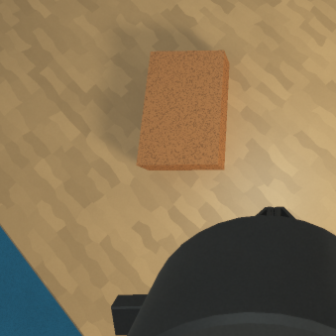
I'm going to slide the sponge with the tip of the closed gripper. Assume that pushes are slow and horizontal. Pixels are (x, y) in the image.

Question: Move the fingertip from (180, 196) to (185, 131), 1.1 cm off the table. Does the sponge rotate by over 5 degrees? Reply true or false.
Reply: false
